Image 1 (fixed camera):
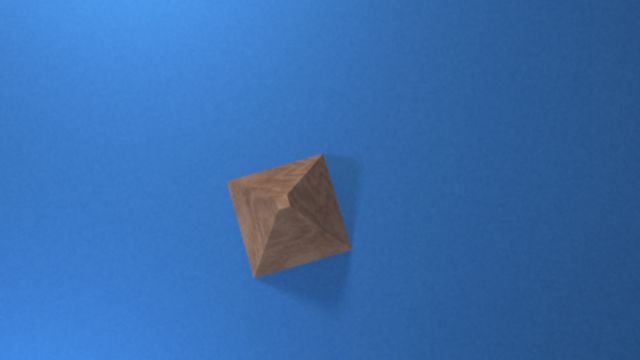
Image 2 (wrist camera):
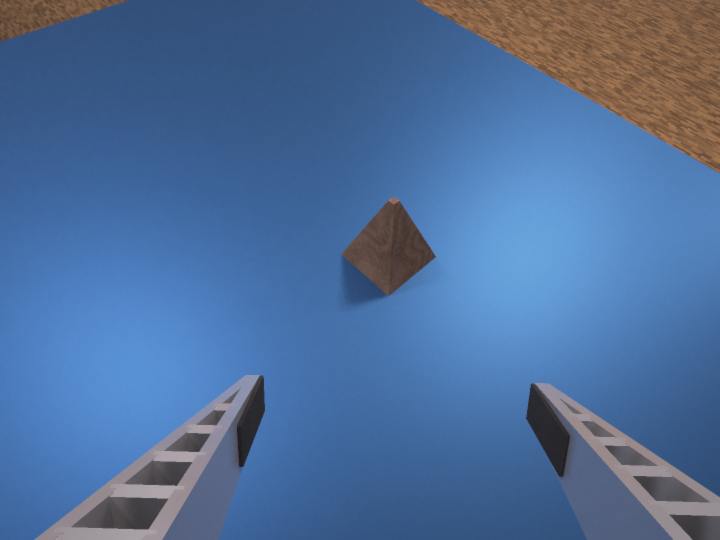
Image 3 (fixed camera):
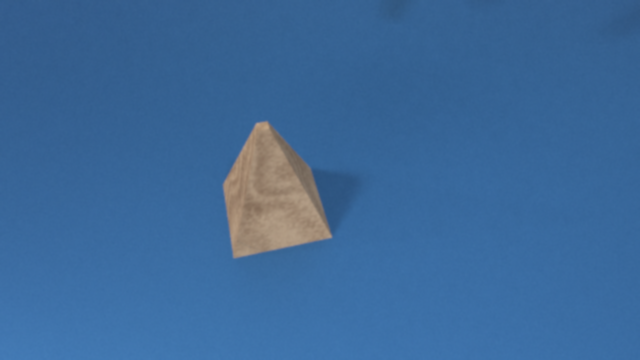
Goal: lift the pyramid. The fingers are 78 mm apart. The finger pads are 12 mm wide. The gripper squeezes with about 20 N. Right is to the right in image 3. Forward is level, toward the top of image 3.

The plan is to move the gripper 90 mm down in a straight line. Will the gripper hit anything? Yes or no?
No
